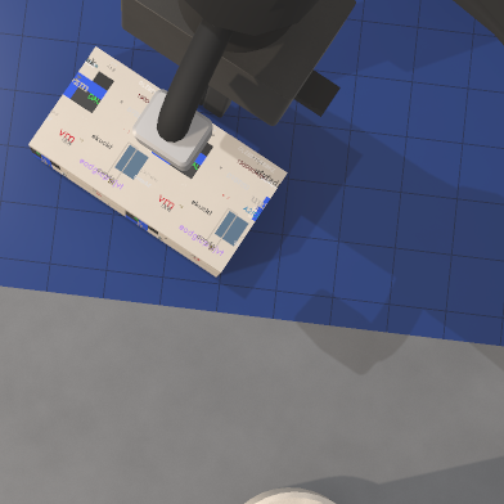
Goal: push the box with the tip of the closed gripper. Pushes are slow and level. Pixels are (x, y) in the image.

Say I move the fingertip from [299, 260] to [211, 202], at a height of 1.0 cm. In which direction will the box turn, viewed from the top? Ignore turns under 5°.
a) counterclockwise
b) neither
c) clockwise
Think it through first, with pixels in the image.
In the image, it goes mostly left.
The center of mass is at [157, 163].
The push's line passes through the center of mass.
Pushing left, through the center of mass, slides it with almost no turn.
Answer: b
